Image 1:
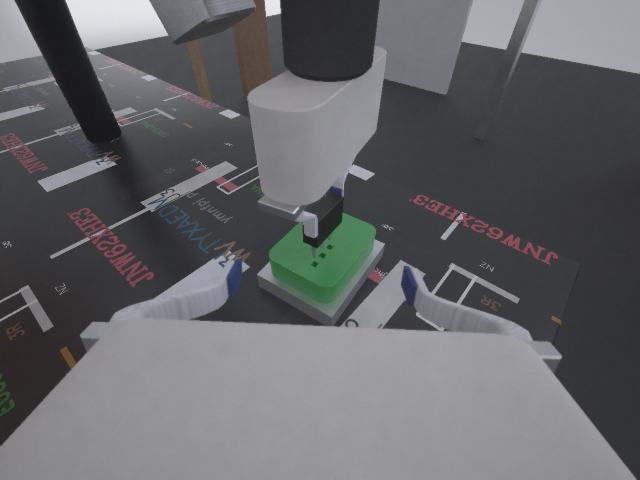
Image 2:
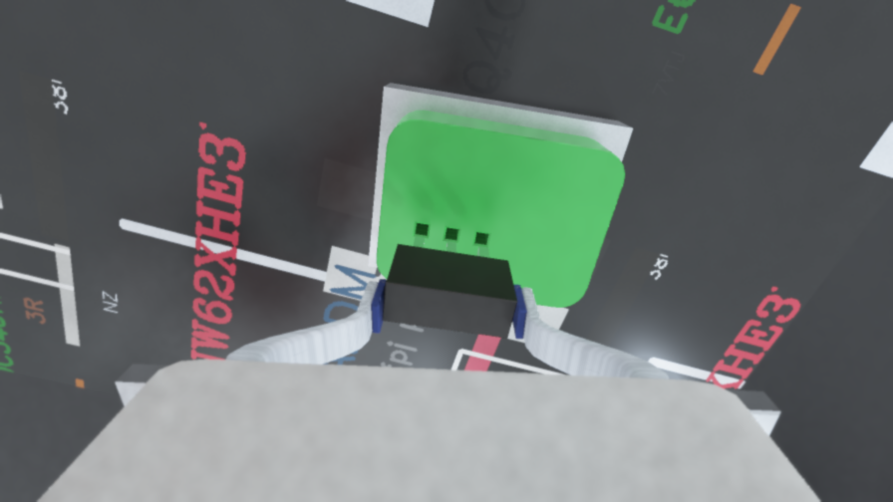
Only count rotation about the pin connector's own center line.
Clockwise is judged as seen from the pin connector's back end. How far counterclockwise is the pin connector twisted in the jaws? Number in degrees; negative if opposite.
-7.0
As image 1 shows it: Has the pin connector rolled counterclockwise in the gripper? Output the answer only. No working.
no
